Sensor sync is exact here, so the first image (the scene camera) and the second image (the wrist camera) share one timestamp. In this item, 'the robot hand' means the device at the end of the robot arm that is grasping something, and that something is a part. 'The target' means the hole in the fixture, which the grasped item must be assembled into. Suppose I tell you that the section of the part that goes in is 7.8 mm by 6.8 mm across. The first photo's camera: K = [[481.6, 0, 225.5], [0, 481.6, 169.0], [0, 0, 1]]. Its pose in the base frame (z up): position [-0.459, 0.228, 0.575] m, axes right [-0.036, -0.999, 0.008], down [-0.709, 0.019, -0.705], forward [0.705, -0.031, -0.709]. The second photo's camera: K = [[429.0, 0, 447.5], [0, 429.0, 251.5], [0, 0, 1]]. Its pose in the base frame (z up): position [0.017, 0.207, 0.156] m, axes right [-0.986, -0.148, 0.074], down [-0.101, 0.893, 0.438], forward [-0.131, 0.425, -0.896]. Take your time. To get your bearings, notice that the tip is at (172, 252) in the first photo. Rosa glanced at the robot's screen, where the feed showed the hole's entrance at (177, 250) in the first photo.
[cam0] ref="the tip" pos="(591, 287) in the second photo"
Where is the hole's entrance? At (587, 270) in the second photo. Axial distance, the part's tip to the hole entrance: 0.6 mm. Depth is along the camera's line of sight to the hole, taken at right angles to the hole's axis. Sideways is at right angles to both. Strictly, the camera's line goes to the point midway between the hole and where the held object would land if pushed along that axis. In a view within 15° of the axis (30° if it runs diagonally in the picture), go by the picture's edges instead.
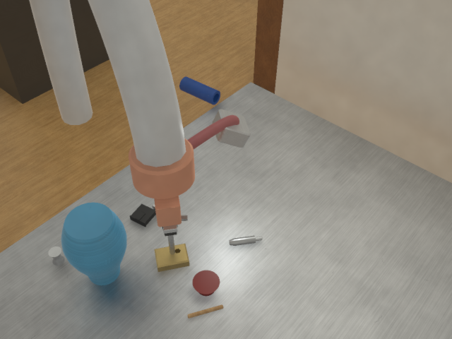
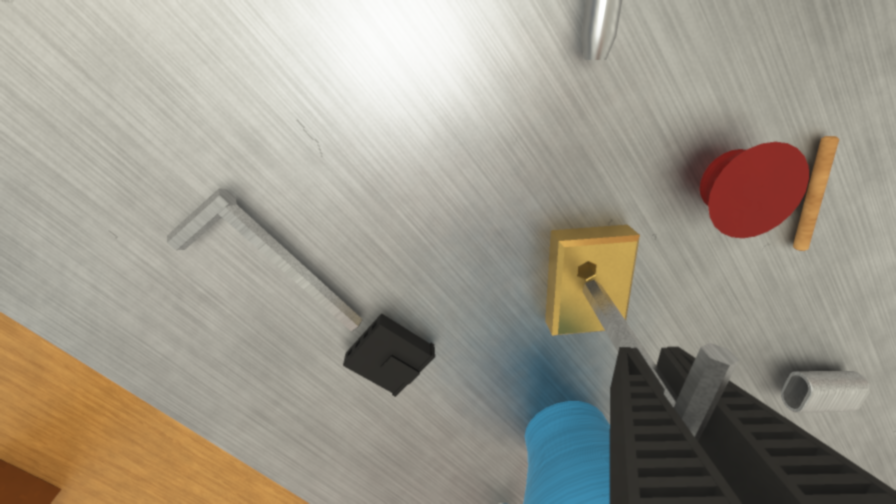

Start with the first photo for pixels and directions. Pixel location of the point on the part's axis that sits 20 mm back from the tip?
(171, 243)
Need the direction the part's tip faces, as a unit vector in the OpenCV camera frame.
[0.00, 0.74, 0.67]
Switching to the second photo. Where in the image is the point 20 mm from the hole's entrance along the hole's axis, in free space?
(608, 298)
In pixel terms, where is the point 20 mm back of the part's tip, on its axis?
(609, 316)
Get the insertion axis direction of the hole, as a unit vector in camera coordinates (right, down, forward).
[-0.07, -0.44, 0.90]
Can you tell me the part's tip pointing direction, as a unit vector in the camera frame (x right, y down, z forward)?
[-0.02, -0.44, 0.90]
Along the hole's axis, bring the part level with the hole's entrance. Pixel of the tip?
(590, 286)
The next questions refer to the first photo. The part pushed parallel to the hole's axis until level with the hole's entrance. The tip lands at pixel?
(172, 253)
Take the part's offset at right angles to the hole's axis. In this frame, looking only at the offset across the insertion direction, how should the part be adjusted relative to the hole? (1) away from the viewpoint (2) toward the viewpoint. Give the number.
1
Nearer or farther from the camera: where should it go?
farther
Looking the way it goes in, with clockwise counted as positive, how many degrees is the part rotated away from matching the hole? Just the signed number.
+9
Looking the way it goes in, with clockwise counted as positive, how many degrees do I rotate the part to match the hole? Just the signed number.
-9
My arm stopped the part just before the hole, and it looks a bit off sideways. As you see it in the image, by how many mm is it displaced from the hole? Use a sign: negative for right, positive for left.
+7 mm
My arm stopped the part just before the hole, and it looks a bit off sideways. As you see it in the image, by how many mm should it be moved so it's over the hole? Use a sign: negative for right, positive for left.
-7 mm
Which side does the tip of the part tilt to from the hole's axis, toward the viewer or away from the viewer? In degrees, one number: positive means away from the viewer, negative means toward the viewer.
-3
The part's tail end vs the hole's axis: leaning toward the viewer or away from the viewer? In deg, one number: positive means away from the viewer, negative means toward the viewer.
3
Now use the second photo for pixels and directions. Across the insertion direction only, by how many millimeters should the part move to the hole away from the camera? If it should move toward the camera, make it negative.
-7 mm
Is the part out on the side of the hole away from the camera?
Yes
